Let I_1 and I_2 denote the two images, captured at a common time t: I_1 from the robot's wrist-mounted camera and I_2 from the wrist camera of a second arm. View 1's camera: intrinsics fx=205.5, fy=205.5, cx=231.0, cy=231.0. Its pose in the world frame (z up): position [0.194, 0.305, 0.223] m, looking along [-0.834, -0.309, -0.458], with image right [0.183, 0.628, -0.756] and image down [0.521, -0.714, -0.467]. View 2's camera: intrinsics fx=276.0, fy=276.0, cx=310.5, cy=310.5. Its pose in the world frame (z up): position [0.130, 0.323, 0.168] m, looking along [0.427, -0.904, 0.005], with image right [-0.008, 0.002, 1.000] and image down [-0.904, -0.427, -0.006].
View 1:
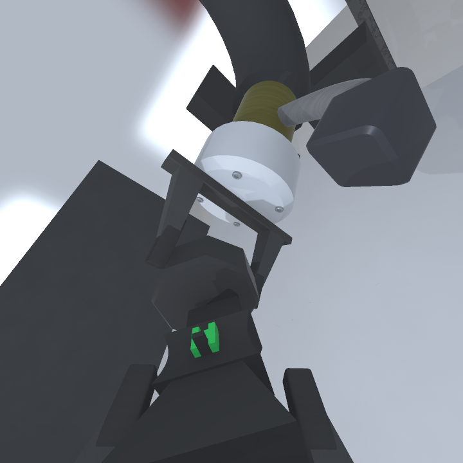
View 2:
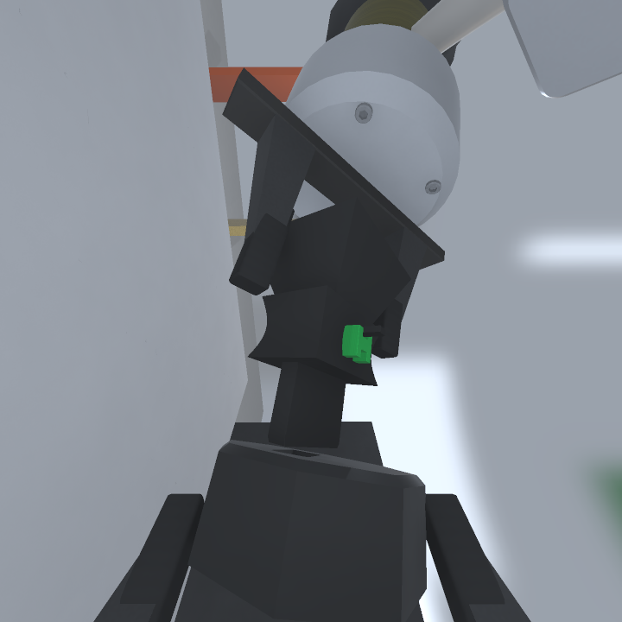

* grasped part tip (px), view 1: (214, 306)
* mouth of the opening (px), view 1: (214, 307)
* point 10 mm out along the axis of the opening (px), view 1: (213, 325)
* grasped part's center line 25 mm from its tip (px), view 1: (215, 356)
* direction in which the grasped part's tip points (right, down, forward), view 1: [-0.10, -0.38, 0.92]
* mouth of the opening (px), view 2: (299, 452)
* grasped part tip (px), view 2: (306, 445)
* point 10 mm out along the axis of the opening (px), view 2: (305, 412)
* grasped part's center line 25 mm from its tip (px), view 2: (320, 351)
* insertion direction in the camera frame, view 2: [-0.16, 0.89, -0.42]
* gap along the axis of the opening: 2.0 mm
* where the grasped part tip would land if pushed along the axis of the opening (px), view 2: (304, 454)
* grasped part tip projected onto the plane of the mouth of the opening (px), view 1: (214, 303)
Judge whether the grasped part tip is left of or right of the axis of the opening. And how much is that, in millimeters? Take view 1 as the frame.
0.2 mm right
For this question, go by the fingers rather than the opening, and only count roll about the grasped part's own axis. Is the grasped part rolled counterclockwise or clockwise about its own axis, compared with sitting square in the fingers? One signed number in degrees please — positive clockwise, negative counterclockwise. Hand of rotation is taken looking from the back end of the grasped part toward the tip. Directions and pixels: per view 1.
-19
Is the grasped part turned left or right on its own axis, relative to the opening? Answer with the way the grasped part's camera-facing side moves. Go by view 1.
right
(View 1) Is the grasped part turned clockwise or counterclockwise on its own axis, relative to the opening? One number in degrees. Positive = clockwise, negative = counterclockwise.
26
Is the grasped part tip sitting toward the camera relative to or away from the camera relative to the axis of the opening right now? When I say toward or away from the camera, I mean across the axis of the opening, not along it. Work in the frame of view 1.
toward
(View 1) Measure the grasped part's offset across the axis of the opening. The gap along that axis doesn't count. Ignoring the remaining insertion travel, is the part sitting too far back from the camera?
No.
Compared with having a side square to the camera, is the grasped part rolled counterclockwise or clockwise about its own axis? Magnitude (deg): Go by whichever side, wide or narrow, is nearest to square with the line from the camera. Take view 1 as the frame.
17° counterclockwise
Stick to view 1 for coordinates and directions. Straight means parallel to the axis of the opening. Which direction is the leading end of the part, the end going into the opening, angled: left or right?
left
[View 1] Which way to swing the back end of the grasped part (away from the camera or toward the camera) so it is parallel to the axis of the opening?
away
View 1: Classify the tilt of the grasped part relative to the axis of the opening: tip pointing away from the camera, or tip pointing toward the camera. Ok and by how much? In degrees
3° away
